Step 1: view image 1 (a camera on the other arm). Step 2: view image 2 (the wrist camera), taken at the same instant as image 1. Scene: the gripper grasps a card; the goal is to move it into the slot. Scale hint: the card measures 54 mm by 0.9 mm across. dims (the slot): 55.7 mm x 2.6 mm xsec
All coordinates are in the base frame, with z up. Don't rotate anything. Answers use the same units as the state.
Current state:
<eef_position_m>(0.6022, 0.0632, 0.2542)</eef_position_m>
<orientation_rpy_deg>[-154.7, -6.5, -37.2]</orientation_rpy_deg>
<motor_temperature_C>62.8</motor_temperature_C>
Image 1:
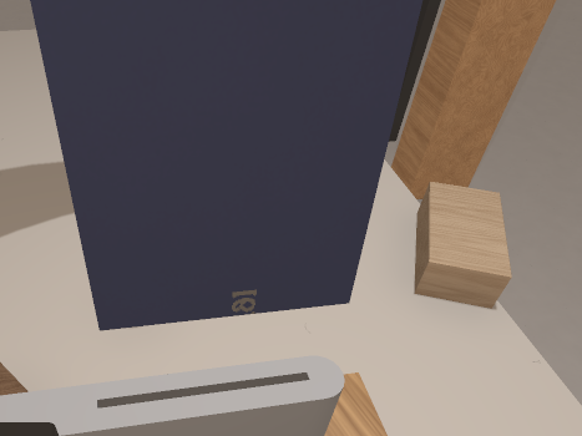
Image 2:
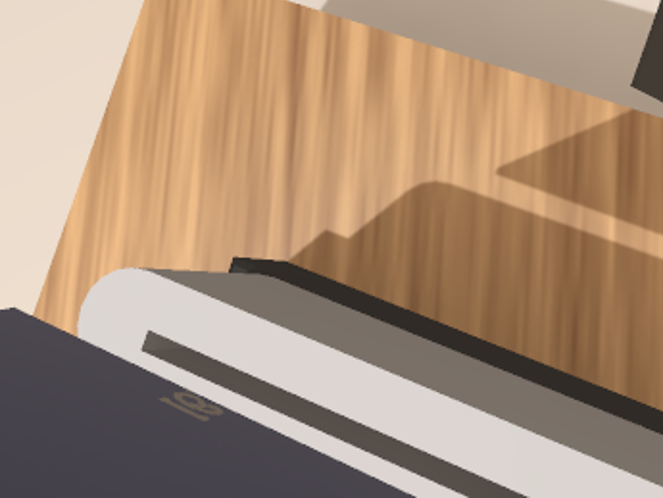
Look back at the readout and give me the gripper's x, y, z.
(0.6022, 0.0632, 0.2542)
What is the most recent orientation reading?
[-154.7, -6.5, -37.2]
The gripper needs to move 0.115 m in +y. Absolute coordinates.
(0.6022, 0.1782, 0.2542)
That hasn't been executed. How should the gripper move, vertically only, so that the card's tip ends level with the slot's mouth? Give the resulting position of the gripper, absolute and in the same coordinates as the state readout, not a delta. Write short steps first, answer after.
Now at (0.6022, 0.0632, 0.2542)
Move by (0.0000, 0.0000, -0.0292)
x: 0.6022 + 0.0000 = 0.6022
y: 0.0632 + 0.0000 = 0.0632
z: 0.2542 - 0.0292 = 0.2250
Answer: (0.6022, 0.0632, 0.2250)
